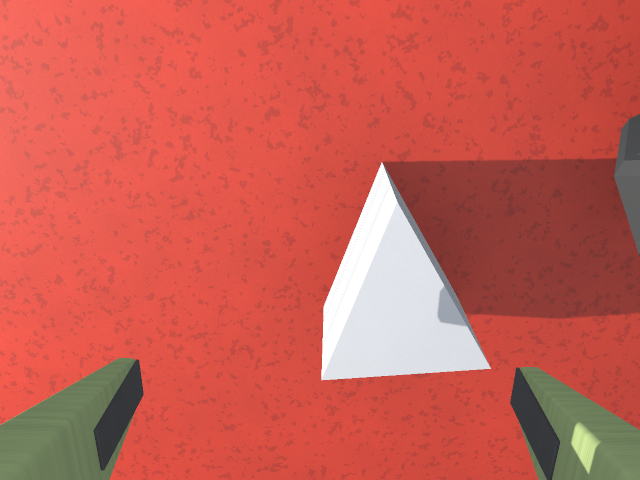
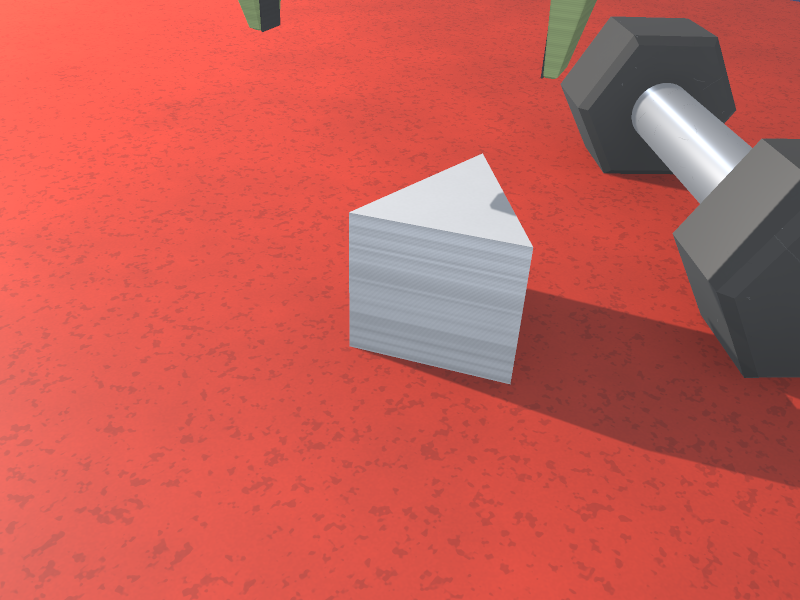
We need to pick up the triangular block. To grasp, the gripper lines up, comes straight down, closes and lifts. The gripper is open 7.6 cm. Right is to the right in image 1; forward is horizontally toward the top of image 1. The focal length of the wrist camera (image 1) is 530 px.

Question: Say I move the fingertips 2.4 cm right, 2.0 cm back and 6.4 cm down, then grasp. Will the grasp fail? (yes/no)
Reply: no

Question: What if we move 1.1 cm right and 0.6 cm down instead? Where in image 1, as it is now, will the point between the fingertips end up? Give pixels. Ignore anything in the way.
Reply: [377, 365]

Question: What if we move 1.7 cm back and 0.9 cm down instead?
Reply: [326, 417]

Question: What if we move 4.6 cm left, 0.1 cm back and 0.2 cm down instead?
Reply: [108, 377]
